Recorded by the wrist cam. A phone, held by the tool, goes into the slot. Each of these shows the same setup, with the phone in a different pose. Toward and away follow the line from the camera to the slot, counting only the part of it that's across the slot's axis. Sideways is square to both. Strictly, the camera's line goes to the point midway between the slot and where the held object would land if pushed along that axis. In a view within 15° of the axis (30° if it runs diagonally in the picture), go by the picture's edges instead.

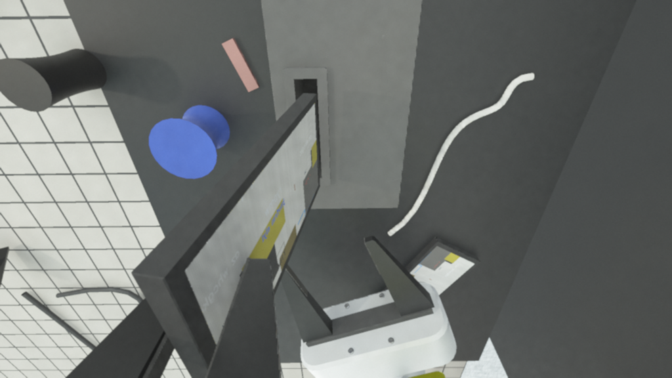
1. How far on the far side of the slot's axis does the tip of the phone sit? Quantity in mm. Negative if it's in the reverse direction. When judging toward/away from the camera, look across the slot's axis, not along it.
+0.9

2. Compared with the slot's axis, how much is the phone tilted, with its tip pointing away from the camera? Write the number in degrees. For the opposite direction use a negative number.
-4

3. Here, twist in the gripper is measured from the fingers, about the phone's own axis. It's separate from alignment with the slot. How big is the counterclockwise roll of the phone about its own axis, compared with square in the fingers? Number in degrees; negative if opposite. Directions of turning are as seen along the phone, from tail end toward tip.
0
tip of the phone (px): (312, 143)
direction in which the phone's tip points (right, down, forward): [0.18, -0.55, 0.82]

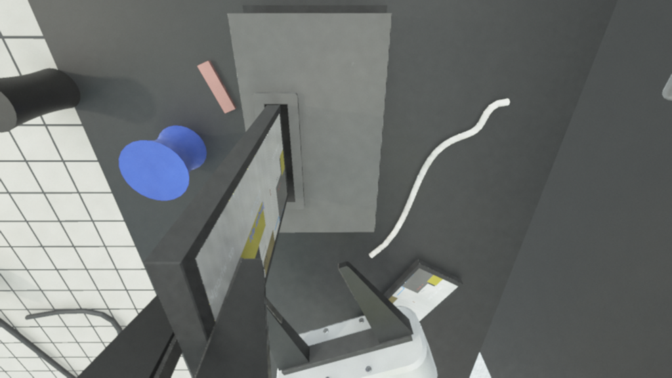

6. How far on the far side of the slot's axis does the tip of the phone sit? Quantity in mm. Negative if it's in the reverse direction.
-2.1

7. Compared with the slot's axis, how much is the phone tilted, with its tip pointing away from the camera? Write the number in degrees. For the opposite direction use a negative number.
0

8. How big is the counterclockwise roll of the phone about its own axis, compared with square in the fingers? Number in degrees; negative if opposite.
0
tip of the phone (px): (278, 153)
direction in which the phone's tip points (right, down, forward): [-0.01, -0.49, 0.87]

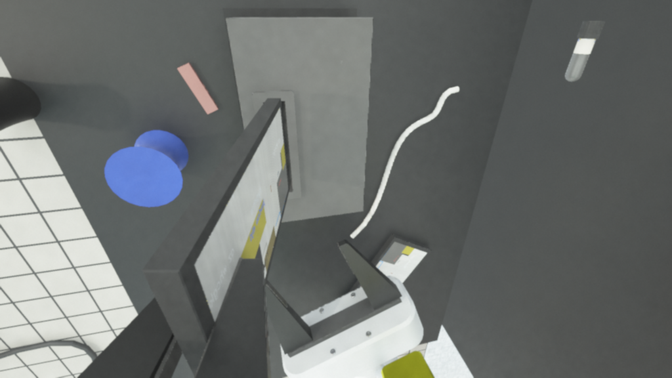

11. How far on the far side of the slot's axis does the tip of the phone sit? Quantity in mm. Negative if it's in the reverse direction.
-8.9

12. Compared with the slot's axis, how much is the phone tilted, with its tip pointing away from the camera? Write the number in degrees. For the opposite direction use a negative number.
-1

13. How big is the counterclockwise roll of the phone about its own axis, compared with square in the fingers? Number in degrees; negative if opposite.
0
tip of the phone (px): (279, 147)
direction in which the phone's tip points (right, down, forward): [0.00, -0.53, 0.85]
